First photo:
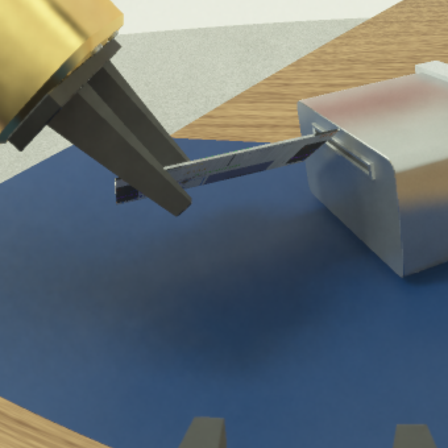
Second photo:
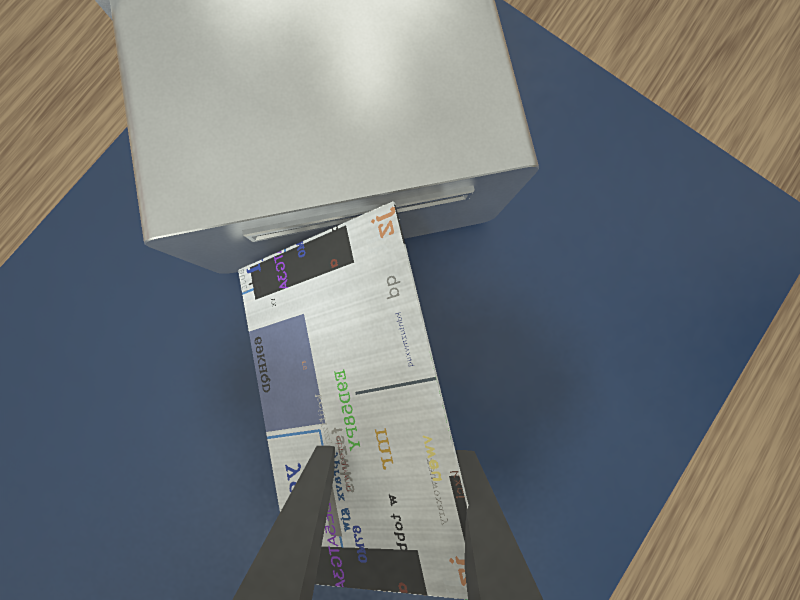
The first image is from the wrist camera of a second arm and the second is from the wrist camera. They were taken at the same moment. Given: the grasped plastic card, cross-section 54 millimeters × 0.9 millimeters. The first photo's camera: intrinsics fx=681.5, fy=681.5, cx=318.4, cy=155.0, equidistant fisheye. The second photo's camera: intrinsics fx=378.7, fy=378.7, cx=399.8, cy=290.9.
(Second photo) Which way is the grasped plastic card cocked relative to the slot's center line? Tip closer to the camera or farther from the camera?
Farther
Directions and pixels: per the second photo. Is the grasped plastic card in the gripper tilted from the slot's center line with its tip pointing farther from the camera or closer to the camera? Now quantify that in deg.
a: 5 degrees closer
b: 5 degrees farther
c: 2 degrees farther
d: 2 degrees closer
c
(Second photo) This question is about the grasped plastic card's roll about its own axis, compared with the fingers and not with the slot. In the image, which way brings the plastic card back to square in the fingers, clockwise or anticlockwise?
clockwise
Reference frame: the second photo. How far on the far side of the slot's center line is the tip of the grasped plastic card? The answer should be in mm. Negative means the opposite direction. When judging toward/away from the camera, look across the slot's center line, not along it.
4.0
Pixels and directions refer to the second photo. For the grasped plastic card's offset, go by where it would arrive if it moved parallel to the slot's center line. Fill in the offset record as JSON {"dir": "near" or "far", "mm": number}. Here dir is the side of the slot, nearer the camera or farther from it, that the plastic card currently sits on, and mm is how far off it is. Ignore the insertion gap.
{"dir": "far", "mm": 4.0}
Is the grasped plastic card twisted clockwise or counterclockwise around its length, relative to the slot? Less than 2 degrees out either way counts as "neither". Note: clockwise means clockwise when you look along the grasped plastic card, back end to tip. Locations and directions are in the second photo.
Counterclockwise
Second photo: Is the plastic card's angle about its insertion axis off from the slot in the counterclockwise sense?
Yes.
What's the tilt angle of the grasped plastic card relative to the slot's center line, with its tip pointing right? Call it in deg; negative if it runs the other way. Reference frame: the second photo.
-1
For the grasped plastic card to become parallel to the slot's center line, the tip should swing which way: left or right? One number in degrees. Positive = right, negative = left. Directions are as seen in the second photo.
1
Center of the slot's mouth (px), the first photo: x=338, y=149
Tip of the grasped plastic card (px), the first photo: x=320, y=146
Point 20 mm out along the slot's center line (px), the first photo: x=291, y=161
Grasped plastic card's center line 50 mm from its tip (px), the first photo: x=204, y=172
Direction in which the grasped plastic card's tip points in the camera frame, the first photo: [0.92, -0.21, 0.33]
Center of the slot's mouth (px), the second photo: x=362, y=217
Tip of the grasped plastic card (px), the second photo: x=307, y=239
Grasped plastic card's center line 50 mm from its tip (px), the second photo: x=346, y=431
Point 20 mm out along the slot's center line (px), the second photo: x=377, y=292
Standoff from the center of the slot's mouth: 2.1 mm
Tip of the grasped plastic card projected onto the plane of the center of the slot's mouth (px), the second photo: x=306, y=231
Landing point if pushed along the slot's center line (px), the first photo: x=324, y=145
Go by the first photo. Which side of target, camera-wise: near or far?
Far.
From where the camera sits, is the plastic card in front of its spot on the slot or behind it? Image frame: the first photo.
behind
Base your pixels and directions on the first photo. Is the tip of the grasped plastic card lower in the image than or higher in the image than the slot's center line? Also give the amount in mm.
Higher, 2.9 mm
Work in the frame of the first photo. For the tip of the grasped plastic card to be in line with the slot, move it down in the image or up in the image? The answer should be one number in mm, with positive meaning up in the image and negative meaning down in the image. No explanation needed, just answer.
-2.9
